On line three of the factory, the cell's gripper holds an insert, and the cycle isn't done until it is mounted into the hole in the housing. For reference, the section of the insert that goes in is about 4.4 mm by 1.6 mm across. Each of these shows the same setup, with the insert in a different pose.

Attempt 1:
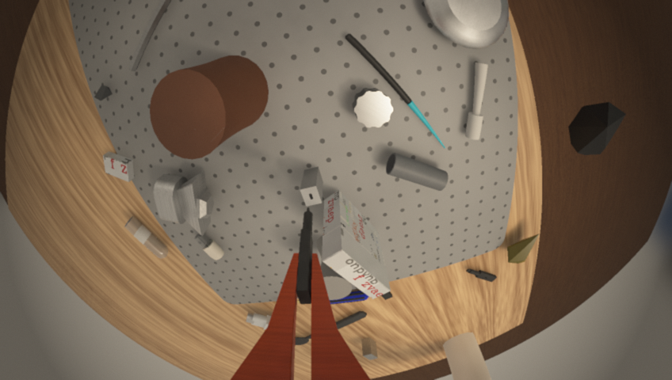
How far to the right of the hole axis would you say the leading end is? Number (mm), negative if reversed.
0

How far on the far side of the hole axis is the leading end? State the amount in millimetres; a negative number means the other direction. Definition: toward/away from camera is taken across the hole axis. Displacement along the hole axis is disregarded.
-1

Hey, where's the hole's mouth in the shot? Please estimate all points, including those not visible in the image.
(311, 196)

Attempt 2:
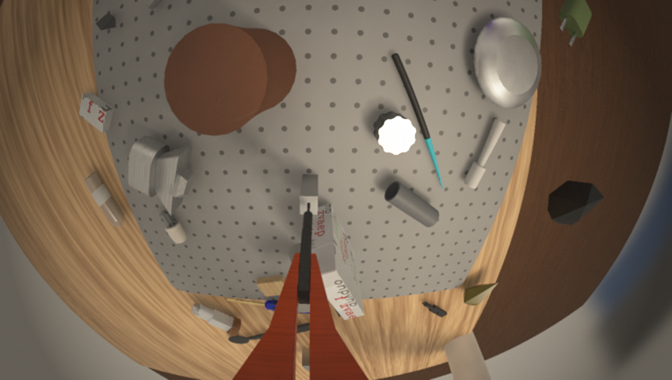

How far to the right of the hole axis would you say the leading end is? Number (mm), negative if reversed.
0

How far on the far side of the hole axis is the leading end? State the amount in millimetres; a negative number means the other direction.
0

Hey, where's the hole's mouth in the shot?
(308, 205)

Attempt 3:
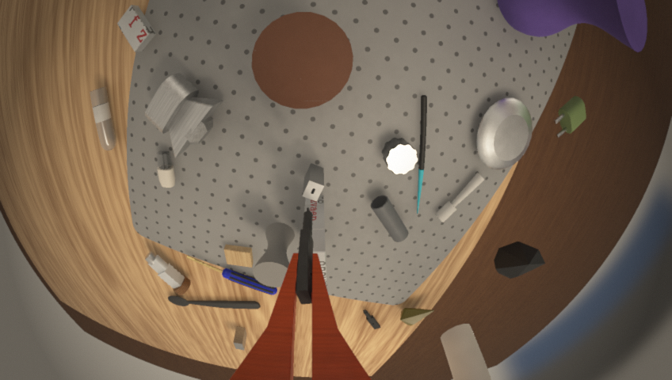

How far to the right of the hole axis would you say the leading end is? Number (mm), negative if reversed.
-2

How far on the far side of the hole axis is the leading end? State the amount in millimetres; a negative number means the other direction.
-2

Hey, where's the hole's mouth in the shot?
(313, 191)

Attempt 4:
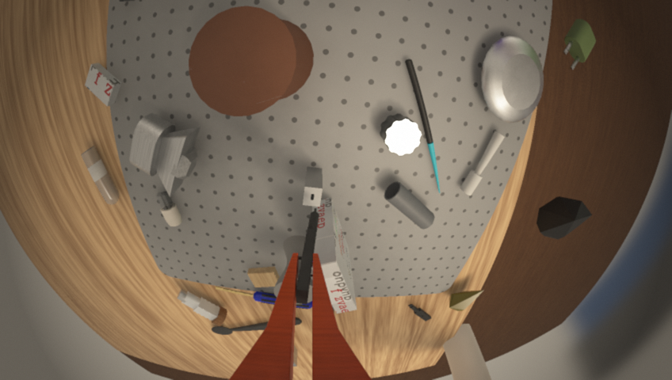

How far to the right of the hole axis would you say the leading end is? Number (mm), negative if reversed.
2

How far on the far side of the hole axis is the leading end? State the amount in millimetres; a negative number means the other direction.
4

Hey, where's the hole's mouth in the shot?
(312, 197)

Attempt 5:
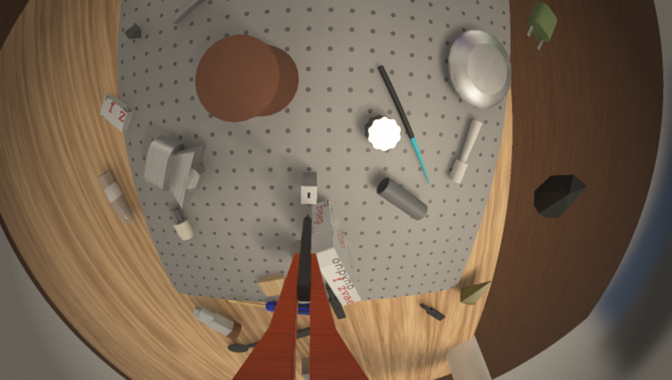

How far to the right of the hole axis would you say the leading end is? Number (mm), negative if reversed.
0

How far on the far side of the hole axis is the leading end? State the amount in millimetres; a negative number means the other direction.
3

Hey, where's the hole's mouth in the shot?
(308, 195)

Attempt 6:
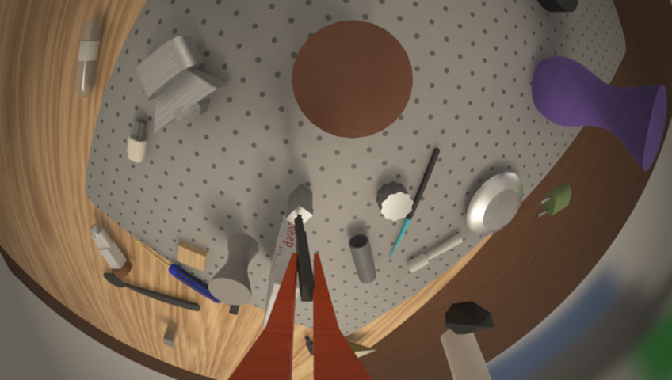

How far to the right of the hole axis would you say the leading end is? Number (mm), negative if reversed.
-1

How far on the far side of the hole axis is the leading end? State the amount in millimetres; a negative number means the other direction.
-2

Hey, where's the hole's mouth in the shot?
(299, 217)

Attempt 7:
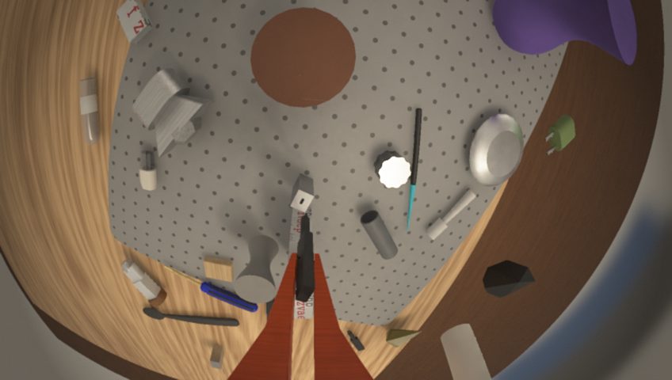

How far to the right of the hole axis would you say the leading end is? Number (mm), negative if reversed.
2

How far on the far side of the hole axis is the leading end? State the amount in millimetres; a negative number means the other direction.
2

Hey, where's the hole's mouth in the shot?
(301, 201)
